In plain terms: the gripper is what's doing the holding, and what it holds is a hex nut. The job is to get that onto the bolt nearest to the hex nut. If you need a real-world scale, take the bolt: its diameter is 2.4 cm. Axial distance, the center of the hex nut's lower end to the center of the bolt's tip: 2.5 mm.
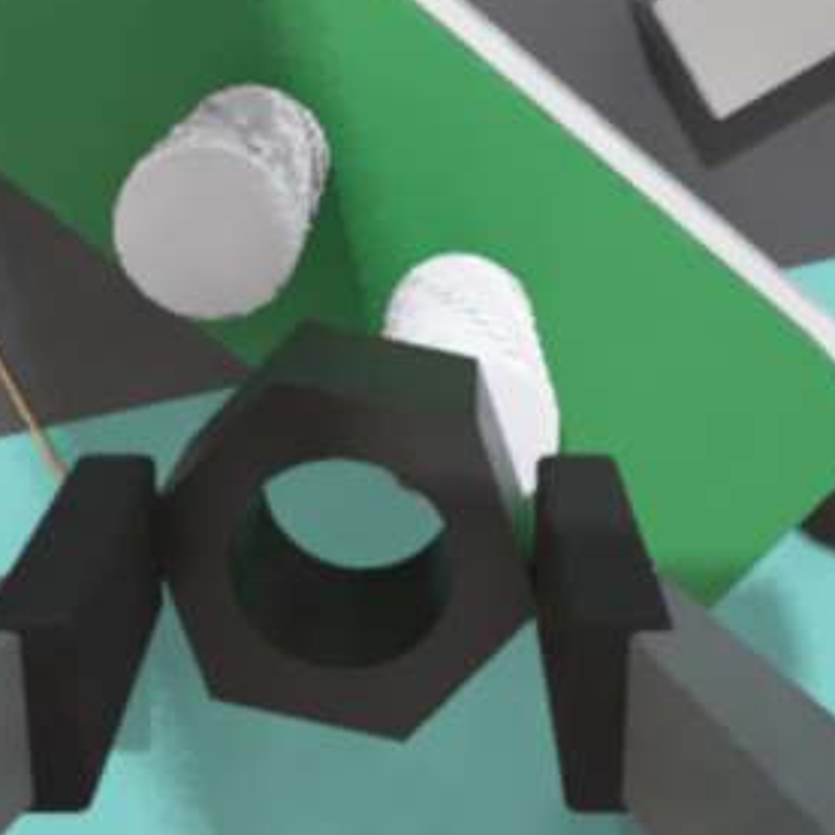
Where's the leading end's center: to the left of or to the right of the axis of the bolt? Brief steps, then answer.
Leading end at (359, 477), bolt at (469, 438)
Gap along the axis ≈ 2.5 mm
Pushed straight on, it lands at (360, 467)
Its miss has a component of 108.5 px left
Scale that way ≈ 7.77 px/mm
Offset = 108.5 / 7.77 = 14.0 mm
Answer: Left
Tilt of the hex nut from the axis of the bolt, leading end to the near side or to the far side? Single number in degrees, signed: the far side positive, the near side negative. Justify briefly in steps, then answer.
If it were straight, the hex nut would be seen about 30° from end-on
It's seen about 27° from end-on
Its back end leans 30 - 27 = 3° to the near side, so its leading end points to the far side
Answer: 3
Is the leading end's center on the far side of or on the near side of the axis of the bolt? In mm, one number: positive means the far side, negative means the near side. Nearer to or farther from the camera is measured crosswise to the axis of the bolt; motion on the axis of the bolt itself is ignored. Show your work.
Leading end at (359, 477), bolt at (469, 438)
Gap along the axis ≈ 2.5 mm
Pushed straight on, it lands at (360, 467)
Its miss has a component of 30.1 px to the far side
Scale that way ≈ 7.11 px/mm
Offset = 30.1 / 7.11 = 4.2 mm
Answer: 4.2
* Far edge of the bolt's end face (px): (467, 514)
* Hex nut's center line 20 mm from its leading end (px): (341, 564)
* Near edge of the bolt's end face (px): (470, 359)
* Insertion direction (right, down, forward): [0.00, -0.21, 0.98]
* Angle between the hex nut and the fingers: 4 deg
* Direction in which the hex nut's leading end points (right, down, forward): [0.05, -0.16, 0.99]
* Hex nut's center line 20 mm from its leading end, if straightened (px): (350, 573)
